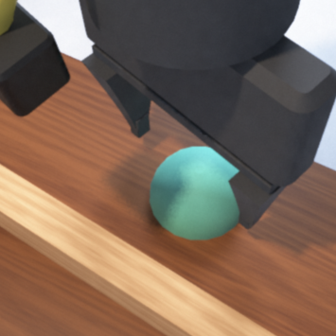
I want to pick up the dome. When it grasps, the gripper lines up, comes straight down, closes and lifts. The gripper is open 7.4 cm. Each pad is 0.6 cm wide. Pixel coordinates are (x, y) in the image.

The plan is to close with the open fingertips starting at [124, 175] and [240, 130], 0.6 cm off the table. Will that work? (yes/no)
no
